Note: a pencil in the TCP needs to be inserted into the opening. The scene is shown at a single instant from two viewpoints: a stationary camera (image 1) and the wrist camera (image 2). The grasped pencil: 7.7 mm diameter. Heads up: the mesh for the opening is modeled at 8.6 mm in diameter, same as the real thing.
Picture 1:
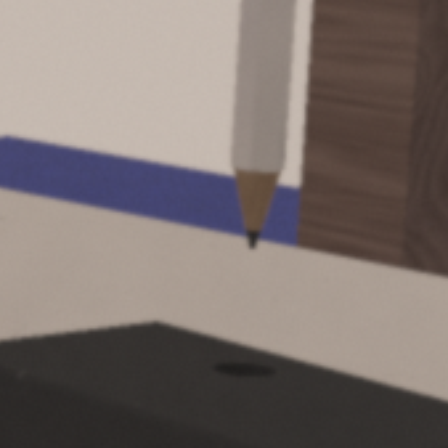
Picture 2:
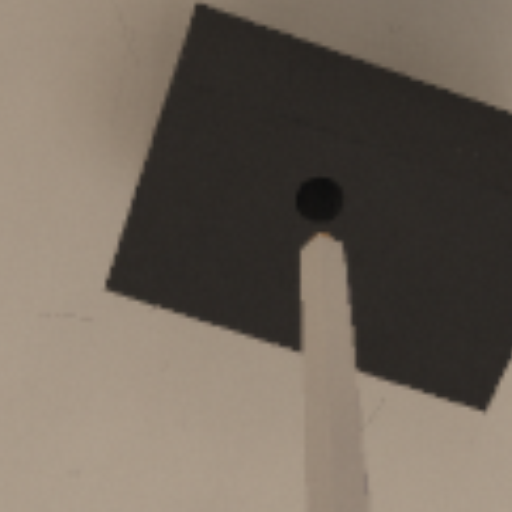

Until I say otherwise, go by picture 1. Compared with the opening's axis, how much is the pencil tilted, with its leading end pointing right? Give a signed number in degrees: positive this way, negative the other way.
0
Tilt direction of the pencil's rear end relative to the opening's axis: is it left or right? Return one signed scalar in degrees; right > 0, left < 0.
0
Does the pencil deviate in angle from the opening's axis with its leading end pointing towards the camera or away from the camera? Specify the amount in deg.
0 degrees
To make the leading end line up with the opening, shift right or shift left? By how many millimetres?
0 mm
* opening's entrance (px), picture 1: [244, 369]
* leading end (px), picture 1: [252, 249]
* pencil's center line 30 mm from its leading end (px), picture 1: [266, 28]
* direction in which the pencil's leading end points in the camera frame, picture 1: [-0.05, 0.99, 0.14]
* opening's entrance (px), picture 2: [320, 199]
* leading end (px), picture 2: [321, 232]
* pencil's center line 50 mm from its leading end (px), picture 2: [330, 366]
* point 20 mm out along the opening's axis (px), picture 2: [322, 240]
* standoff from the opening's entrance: 17 mm
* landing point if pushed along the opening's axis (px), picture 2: [319, 198]
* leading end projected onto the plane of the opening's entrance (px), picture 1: [244, 369]
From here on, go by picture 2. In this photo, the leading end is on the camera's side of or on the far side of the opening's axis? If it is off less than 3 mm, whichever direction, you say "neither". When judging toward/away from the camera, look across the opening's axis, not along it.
neither
